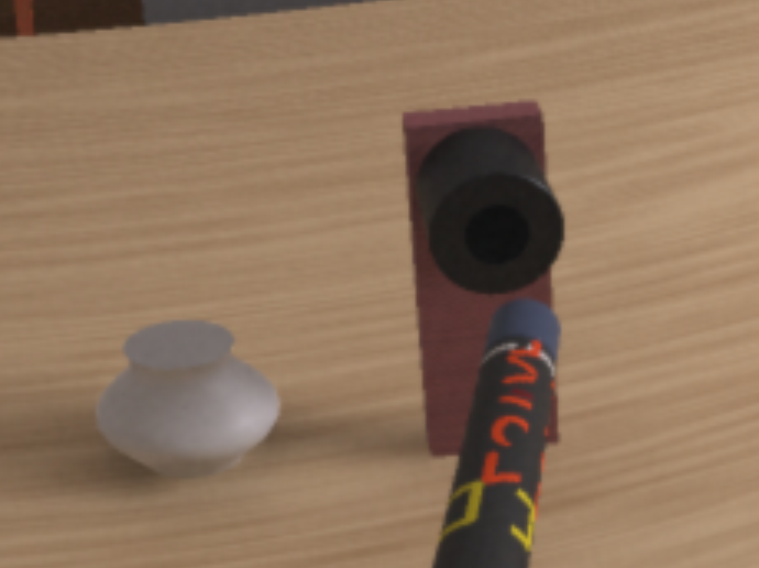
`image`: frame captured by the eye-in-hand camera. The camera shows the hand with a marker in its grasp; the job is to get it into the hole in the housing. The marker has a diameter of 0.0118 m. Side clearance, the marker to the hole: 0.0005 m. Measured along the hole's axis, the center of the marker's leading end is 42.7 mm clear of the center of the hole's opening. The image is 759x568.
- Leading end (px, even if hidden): (525, 326)
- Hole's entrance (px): (497, 234)
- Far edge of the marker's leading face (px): (534, 350)
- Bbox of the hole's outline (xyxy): [464, 205, 529, 264]
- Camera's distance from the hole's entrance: 28.8 cm
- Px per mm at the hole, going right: 5.1
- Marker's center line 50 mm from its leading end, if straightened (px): (582, 479)
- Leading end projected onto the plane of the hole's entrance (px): (491, 232)

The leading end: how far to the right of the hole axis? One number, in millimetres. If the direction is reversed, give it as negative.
-1

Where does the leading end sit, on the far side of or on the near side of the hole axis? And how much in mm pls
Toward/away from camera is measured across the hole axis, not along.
Near side, 1 mm

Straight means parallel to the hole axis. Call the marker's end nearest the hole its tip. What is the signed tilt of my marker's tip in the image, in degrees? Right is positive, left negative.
13.3°
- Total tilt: 13.6 deg
